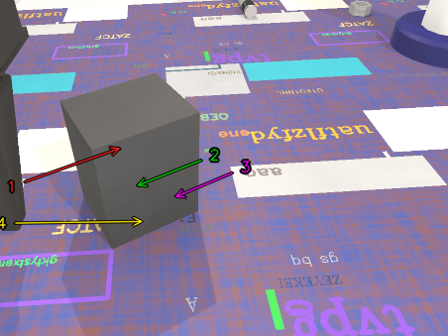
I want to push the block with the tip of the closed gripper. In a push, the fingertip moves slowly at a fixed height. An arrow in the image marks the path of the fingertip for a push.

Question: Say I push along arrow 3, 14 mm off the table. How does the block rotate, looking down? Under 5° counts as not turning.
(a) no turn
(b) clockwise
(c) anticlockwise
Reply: b

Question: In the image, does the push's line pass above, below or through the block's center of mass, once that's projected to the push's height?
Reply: Below it

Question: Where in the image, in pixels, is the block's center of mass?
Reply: (134, 160)
